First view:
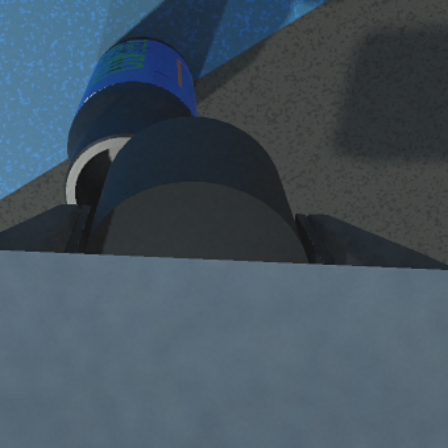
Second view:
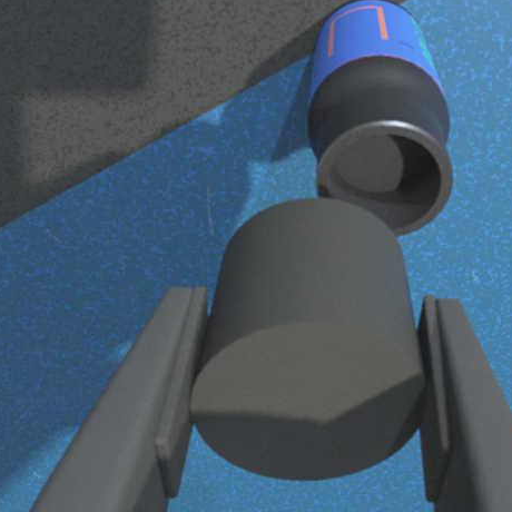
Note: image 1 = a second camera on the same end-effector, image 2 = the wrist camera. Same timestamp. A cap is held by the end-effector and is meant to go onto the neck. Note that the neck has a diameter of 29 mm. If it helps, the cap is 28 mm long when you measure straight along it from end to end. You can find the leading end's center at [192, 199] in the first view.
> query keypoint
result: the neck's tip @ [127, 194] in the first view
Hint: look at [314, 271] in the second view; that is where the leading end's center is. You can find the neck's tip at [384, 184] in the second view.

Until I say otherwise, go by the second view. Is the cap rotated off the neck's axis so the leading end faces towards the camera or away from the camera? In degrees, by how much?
1 degree towards
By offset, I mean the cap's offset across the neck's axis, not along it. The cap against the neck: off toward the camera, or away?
away
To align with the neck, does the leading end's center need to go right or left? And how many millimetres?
14 mm right
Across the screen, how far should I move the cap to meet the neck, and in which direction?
14 mm to the right
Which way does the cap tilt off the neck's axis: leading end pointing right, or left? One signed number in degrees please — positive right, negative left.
-2
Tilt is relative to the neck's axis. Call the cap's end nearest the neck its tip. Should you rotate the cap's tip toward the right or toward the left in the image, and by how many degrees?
Toward the right, 2°
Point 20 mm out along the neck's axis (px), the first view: [120, 243]
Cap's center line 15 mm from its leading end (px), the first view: [192, 240]
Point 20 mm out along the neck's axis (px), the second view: [391, 245]
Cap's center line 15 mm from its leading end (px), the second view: [312, 335]
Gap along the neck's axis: 18 mm
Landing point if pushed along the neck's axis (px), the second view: [318, 215]
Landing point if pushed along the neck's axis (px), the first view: [189, 161]
